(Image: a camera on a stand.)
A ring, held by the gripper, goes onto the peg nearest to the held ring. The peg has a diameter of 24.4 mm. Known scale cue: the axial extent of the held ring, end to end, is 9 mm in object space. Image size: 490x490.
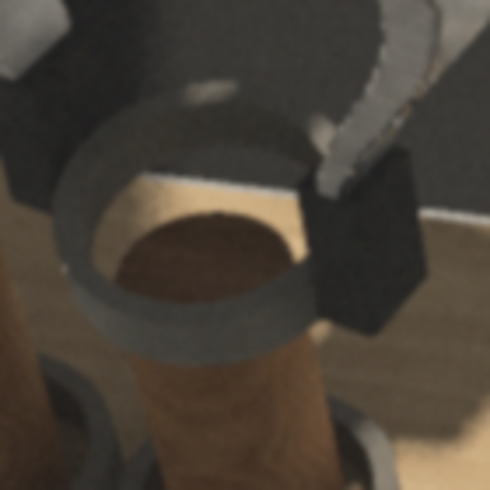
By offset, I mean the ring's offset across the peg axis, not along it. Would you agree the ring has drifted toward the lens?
No
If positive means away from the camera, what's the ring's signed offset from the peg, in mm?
+3 mm
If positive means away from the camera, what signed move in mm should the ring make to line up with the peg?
-3 mm
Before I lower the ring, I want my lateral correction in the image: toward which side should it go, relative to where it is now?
The left.
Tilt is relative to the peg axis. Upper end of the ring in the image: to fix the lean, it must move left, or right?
right
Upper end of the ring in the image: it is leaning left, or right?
left
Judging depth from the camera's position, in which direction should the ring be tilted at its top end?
Away from the camera's position
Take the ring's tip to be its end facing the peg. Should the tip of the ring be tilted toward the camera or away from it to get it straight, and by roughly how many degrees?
Toward the camera, 5°
